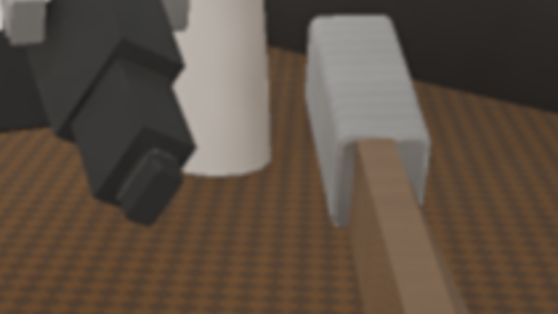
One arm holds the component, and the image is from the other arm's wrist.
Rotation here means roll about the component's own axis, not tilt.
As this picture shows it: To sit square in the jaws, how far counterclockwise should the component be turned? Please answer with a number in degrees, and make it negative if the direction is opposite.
30
